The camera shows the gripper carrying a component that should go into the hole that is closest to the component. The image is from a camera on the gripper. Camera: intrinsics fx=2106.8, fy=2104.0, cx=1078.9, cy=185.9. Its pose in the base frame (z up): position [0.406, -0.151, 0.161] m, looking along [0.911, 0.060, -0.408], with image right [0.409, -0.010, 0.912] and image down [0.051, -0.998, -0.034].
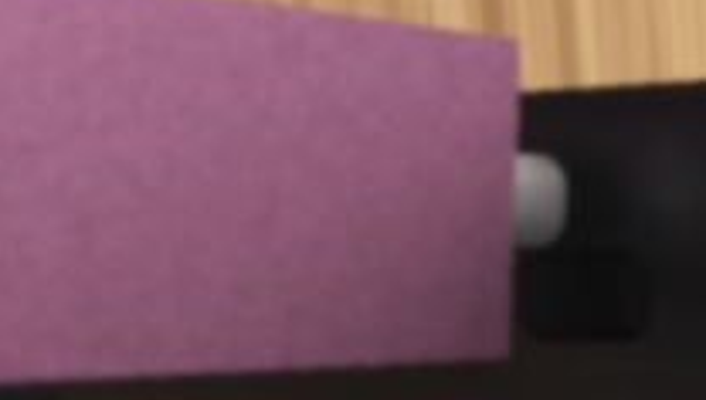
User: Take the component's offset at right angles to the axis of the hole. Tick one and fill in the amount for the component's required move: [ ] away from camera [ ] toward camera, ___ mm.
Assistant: Toward camera, 2.7 mm
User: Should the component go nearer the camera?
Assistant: Yes
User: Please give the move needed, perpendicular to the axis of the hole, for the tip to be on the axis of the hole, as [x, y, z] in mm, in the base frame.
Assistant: [0.2, -4.7, 2.8]
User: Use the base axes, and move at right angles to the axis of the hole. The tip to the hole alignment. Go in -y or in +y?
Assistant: -y
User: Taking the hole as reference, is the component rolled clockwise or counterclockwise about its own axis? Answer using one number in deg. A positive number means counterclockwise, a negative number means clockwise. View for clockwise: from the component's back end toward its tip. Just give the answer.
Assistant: -3
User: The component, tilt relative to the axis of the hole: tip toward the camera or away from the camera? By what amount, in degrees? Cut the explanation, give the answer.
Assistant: toward, 3°
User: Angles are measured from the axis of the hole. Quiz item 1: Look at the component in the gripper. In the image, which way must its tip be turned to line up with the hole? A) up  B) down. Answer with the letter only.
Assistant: A
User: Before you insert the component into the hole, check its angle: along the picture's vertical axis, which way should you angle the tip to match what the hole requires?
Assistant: Up
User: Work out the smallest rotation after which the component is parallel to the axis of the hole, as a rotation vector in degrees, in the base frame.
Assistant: [0, 3, 2]
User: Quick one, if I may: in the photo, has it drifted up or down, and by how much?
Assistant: Up, 4.7 mm
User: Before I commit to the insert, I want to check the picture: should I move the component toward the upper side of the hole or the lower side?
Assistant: Move it toward the lower side in the picture.
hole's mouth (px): (583,295)
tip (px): (505,200)
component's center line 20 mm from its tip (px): (150,184)
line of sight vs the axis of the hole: 37°
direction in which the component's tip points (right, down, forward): [0.46, 0.04, 0.89]
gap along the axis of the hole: 0.0022 m
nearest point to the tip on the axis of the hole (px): (554,297)
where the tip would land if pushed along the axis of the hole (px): (534,200)
